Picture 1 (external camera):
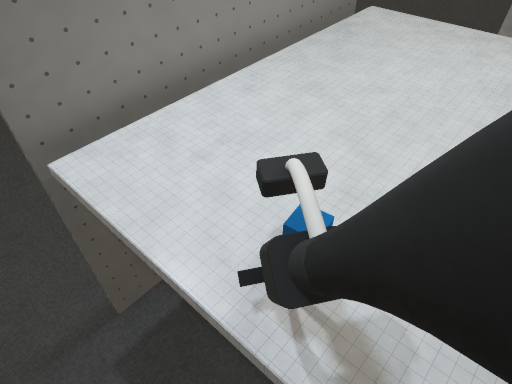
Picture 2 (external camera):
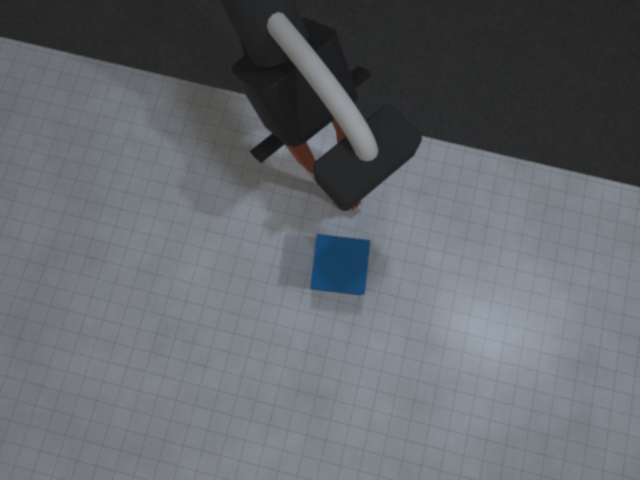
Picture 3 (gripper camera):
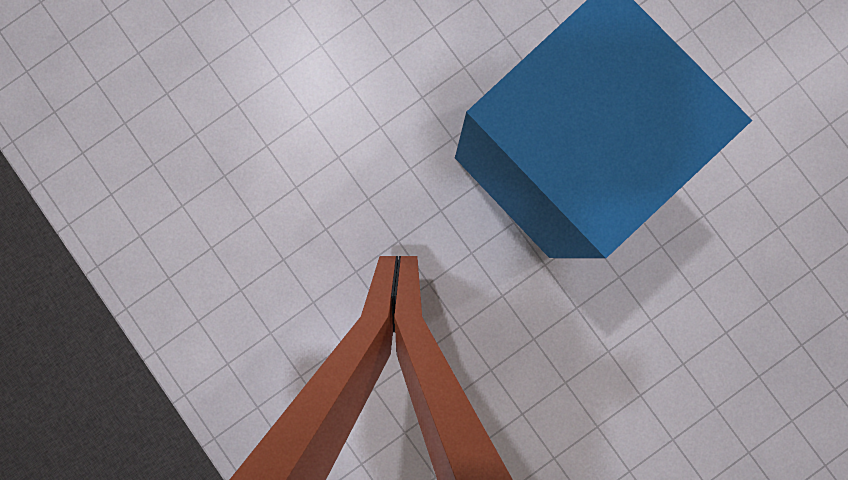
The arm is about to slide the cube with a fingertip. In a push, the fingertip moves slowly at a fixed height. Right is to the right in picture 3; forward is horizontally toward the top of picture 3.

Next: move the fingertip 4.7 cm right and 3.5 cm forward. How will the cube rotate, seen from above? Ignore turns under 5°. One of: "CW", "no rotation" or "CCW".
no rotation
